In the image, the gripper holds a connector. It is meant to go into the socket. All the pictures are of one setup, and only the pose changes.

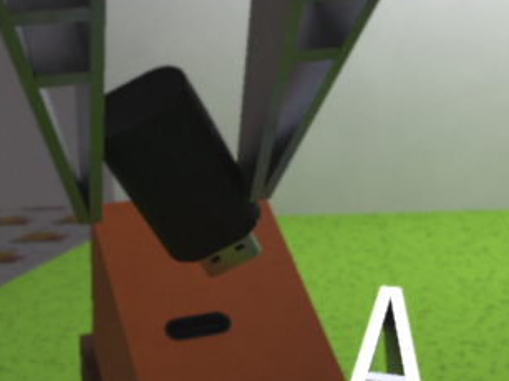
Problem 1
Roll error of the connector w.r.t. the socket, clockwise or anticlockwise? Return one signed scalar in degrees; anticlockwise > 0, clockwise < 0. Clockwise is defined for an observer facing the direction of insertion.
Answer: 0
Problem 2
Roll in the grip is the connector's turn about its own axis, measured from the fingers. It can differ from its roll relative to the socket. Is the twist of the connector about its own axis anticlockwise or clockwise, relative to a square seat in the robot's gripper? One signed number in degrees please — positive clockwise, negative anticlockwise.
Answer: 1
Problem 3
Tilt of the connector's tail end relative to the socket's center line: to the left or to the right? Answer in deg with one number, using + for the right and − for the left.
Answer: -27
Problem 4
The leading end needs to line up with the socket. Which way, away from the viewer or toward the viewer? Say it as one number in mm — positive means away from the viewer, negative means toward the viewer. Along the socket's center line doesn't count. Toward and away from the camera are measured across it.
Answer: -1.7
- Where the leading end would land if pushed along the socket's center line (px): (226, 320)
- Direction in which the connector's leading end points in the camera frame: [0.36, 0.57, 0.74]

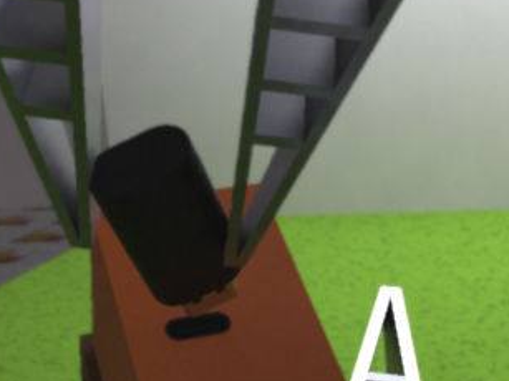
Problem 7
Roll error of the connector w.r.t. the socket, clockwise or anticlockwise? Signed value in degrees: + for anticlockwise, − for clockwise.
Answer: 4
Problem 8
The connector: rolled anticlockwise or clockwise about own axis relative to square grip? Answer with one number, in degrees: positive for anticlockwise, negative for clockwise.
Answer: 26
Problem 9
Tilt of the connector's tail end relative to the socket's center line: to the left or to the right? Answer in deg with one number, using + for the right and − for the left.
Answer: -21
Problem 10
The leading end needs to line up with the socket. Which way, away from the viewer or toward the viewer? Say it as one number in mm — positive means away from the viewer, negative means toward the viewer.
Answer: -0.8
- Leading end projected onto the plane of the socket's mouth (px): (210, 323)
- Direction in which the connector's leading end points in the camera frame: [0.26, 0.55, 0.80]

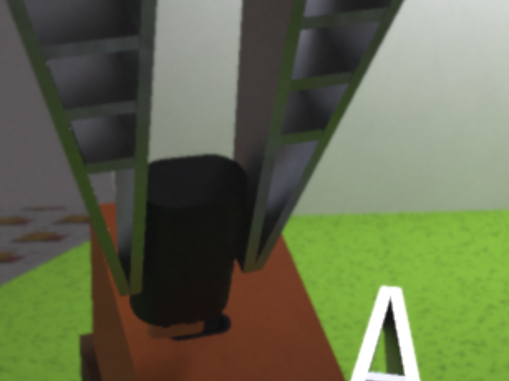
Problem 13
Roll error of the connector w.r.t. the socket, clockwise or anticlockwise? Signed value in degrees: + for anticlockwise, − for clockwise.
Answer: -1
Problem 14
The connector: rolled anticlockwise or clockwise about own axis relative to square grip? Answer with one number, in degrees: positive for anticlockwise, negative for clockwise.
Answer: -4
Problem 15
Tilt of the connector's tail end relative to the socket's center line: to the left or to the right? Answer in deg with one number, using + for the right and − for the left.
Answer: 1
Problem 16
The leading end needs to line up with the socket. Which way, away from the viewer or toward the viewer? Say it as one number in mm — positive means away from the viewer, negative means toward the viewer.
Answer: 2.2
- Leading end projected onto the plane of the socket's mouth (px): (175, 335)
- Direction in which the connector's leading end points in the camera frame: [-0.12, 0.60, 0.79]

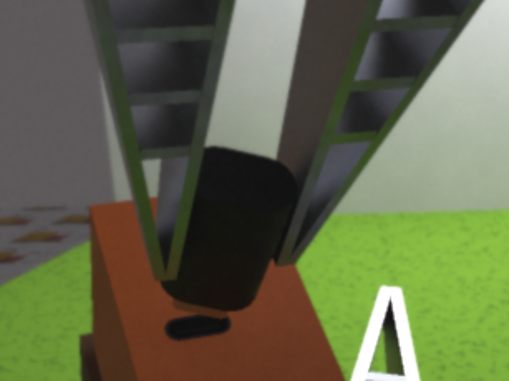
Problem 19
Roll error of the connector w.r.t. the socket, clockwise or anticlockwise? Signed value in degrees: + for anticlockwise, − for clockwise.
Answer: -23
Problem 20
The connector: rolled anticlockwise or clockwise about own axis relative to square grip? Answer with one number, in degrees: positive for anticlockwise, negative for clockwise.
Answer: -22
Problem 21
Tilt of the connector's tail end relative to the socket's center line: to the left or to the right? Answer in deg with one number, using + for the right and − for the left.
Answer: 6
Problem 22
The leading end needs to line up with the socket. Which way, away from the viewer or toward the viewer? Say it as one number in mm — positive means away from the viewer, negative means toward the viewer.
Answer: 0.3
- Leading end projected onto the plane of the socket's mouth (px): (197, 327)
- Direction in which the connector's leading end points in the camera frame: [-0.19, 0.49, 0.85]

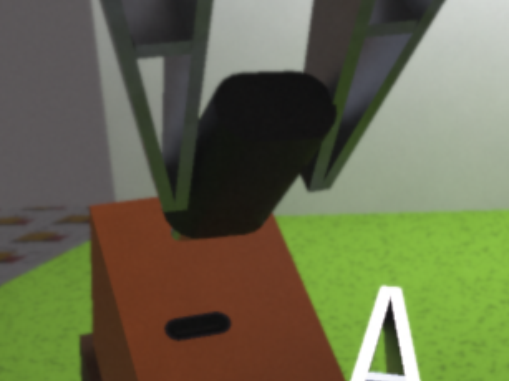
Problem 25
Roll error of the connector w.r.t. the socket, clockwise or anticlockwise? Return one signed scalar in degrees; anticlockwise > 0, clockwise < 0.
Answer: 0
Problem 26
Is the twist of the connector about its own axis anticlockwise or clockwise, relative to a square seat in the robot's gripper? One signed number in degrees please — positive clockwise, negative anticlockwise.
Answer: 1
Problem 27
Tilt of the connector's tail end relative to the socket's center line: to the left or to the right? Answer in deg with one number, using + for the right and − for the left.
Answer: 12
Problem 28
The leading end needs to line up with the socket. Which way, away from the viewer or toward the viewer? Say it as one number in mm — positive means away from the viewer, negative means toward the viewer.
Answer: 1.1
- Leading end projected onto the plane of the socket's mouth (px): (190, 331)
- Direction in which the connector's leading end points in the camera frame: [-0.29, 0.35, 0.89]

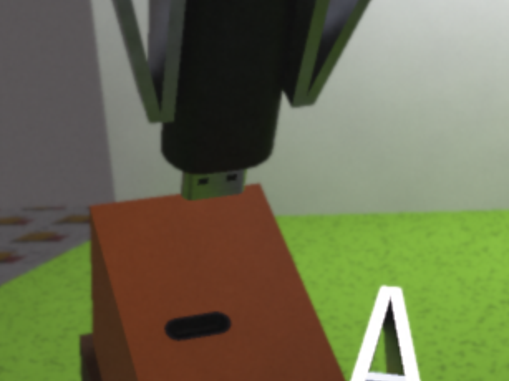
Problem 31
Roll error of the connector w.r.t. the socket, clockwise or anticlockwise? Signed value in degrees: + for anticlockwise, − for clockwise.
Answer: 0
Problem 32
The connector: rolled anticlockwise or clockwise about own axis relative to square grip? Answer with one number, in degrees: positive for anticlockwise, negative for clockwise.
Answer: 0
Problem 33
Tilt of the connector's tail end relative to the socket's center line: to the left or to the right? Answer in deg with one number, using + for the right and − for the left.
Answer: 0
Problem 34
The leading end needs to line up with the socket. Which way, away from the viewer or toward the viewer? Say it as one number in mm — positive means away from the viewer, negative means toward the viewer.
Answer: 0.0
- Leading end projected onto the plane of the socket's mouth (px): (198, 326)
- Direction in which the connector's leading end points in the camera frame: [-0.10, 0.64, 0.76]
